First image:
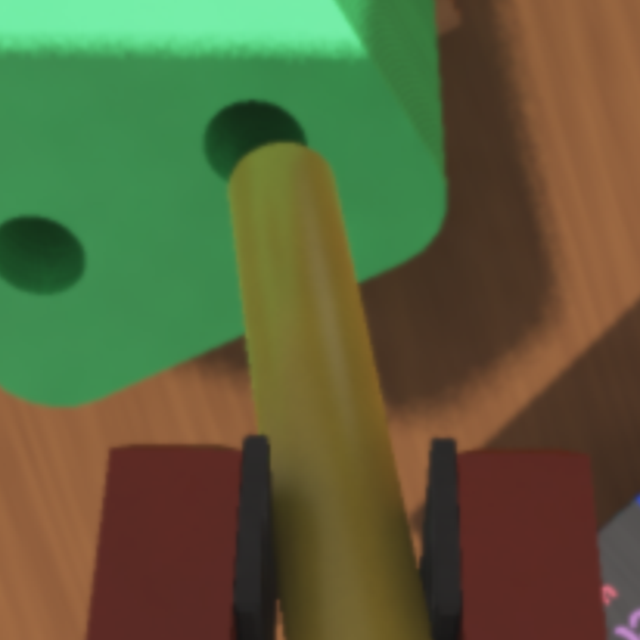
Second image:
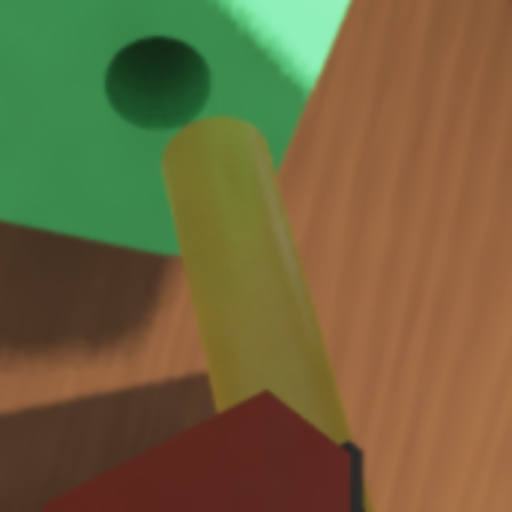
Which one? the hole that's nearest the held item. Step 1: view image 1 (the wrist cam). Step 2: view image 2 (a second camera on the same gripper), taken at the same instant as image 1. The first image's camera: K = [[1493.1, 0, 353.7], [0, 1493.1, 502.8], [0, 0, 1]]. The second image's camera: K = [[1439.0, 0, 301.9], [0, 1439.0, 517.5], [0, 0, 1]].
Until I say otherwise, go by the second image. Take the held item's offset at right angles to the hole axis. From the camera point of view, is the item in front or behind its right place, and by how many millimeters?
Behind, 0.8 mm
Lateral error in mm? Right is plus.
4.9 mm
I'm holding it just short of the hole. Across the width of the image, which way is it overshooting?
To the right.
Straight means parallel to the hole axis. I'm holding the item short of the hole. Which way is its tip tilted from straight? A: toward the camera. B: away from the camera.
A
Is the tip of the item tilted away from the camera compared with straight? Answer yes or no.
no
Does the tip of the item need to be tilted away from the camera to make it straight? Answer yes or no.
yes
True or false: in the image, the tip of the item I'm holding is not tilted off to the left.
False
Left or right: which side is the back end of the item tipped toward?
Right
